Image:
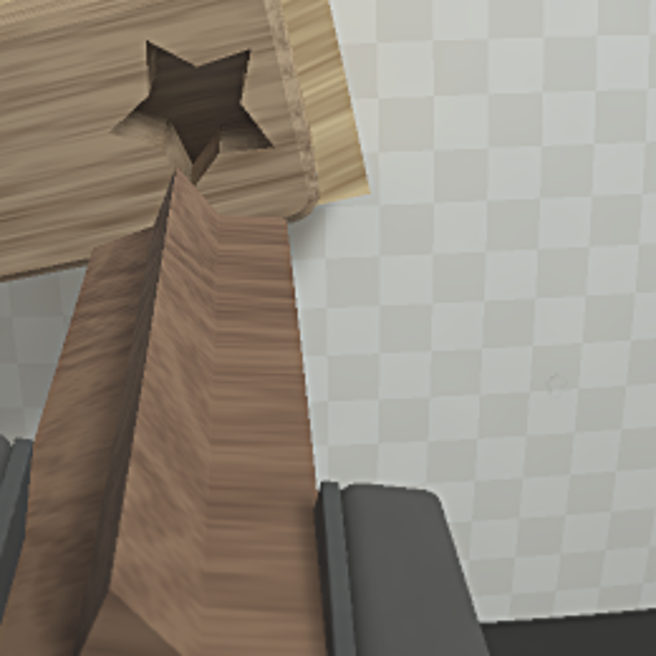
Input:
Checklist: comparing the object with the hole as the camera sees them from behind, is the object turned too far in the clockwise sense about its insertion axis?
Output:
Yes

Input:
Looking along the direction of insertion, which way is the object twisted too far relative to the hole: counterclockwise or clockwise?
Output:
clockwise

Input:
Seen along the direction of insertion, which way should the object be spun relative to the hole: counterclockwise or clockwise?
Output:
It should be spun counterclockwise.

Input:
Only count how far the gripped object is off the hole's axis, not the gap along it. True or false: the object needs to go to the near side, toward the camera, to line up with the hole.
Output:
True

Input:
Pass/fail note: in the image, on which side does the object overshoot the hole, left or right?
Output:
Right

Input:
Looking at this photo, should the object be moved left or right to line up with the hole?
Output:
It should be moved left.

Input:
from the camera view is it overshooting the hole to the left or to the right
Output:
to the right
